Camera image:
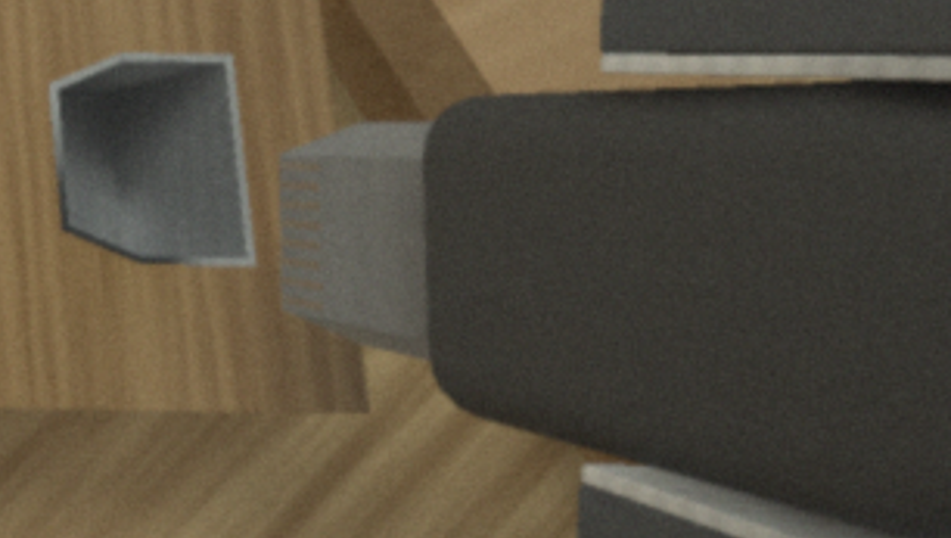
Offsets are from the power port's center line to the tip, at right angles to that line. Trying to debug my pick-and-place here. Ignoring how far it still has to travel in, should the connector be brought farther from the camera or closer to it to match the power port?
Closer
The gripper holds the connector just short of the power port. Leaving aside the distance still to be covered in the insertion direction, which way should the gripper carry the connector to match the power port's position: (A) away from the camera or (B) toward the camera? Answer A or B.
B
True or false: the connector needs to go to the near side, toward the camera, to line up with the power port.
True
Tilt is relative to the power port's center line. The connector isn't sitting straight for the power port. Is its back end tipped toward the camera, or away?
Toward
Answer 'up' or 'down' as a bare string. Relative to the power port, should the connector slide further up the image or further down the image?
up
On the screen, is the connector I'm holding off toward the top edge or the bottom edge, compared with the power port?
bottom
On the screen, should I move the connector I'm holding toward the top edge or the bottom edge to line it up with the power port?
top
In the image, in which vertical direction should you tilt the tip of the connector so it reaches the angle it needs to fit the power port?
Down
